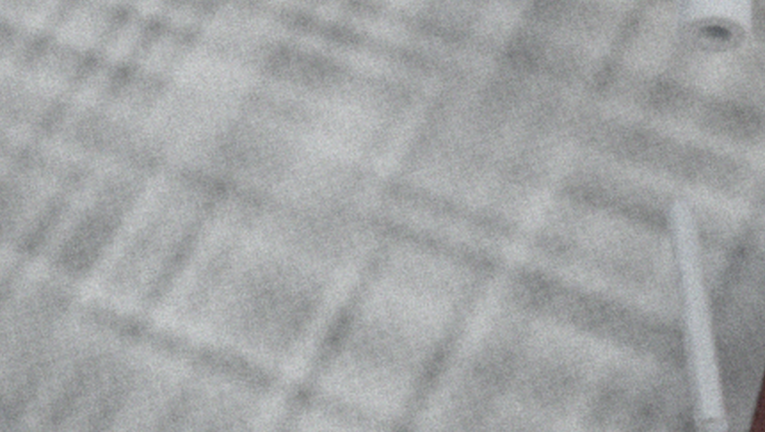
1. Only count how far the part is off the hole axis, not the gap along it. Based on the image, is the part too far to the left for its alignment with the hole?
Yes
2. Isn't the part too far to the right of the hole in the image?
No
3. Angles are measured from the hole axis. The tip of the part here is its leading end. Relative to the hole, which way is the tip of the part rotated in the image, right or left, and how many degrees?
Left, 9 degrees
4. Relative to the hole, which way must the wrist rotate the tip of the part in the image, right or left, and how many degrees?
Right, 9 degrees
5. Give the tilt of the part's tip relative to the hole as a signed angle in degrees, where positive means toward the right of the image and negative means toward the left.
-9°
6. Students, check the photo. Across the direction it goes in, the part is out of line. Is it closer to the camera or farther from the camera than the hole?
Farther
